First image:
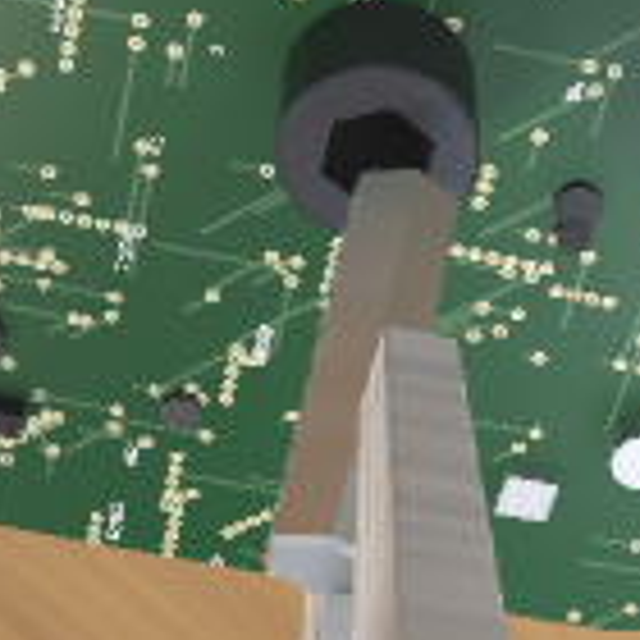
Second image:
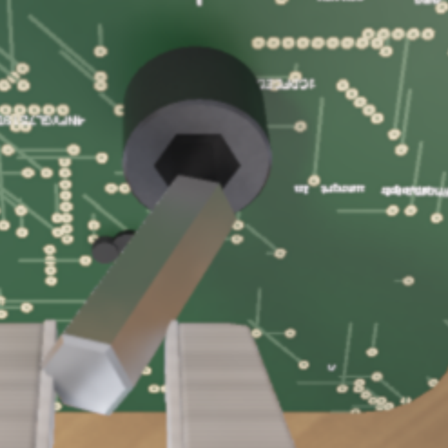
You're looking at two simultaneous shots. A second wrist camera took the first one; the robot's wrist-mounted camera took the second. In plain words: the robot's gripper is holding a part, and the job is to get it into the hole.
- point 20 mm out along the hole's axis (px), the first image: (376, 307)
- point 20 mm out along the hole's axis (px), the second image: (205, 279)
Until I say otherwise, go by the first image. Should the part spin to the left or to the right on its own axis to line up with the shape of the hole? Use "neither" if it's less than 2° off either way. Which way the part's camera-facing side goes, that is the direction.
neither
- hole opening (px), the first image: (377, 158)
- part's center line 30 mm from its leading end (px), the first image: (328, 536)
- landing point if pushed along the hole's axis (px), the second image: (196, 182)
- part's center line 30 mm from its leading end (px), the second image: (95, 361)
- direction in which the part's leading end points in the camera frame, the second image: [0.35, -0.50, 0.79]
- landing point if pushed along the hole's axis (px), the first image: (405, 163)
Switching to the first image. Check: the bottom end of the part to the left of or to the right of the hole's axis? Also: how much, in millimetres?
right, 2 mm
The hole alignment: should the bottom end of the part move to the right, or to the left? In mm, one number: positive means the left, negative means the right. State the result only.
2
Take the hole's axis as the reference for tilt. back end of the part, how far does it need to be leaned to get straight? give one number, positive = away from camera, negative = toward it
-18.9°
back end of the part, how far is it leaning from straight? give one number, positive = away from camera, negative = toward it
+18.9°
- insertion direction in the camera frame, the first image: [0.00, -0.62, 0.78]
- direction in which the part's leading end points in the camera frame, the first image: [0.18, -0.83, 0.53]
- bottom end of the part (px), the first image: (405, 198)
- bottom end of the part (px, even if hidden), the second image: (198, 209)
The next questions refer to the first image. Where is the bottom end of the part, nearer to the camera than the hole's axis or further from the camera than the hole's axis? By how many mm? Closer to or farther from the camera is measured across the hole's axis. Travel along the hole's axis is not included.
further, 1 mm
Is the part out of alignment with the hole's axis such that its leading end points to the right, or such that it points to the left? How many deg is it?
right, 10.4°
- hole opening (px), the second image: (197, 165)
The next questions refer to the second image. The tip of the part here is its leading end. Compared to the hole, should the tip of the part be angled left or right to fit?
Left.
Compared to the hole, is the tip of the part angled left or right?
Right.
